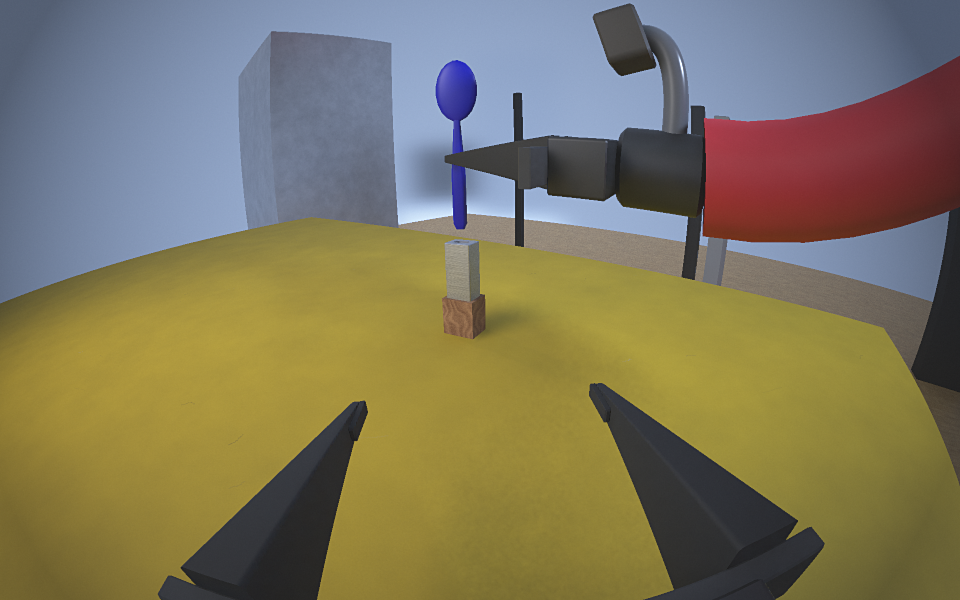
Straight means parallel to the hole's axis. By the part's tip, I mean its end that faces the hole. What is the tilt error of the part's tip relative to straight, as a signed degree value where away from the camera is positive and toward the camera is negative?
+4°
